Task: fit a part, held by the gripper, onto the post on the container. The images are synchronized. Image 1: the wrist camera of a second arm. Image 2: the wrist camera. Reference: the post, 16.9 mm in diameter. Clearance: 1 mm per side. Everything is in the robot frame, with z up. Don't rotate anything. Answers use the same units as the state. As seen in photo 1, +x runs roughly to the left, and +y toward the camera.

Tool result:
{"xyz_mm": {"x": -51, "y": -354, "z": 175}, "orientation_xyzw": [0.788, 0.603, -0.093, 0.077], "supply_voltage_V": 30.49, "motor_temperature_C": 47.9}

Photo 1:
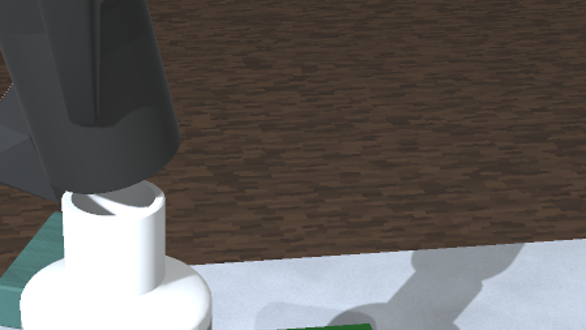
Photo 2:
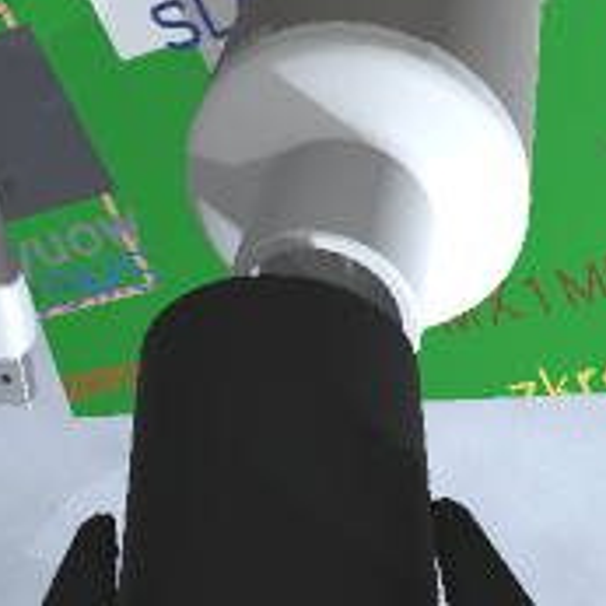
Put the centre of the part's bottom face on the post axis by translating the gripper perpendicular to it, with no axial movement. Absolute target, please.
{"x": -51, "y": -351, "z": 175}
